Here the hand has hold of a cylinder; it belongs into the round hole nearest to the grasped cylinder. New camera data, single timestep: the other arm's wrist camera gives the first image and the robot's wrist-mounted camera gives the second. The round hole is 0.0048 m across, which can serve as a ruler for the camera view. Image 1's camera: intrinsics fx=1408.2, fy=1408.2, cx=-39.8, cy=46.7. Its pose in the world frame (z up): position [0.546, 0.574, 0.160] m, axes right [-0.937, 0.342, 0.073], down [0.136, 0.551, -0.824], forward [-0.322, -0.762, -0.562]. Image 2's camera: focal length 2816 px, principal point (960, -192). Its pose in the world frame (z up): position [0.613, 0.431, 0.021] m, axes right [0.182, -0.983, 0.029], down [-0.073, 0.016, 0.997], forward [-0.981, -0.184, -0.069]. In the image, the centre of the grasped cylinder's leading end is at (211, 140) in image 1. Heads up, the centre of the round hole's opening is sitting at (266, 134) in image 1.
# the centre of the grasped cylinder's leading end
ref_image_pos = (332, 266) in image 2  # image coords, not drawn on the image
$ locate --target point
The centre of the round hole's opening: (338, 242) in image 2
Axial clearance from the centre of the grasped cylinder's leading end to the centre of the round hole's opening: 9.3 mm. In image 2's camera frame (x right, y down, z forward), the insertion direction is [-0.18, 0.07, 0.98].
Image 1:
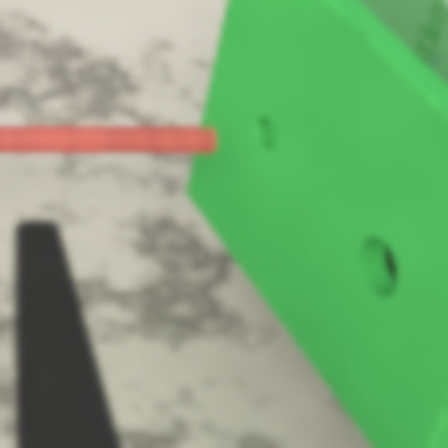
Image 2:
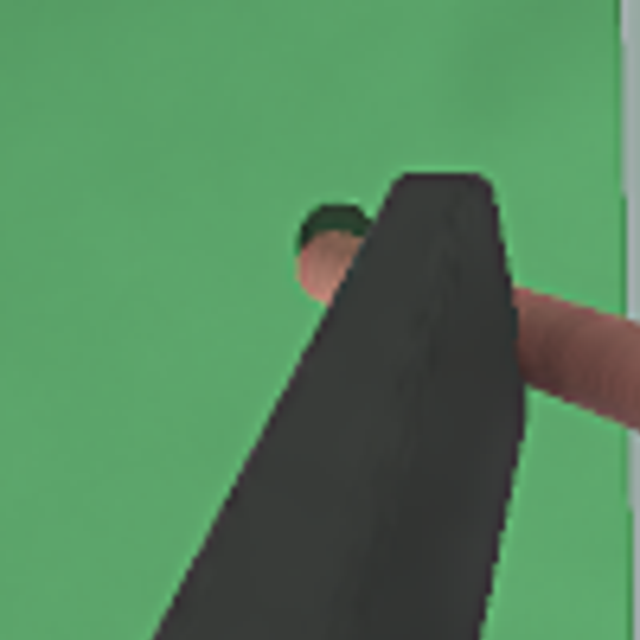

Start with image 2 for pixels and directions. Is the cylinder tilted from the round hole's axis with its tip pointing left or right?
left
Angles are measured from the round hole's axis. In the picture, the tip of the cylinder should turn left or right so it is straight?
right
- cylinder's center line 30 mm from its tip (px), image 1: (9, 139)
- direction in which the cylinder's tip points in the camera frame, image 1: [0.99, 0.01, 0.12]
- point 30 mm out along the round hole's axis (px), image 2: (317, 289)
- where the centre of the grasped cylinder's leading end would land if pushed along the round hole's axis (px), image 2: (338, 253)
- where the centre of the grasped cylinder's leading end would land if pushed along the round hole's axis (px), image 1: (266, 130)
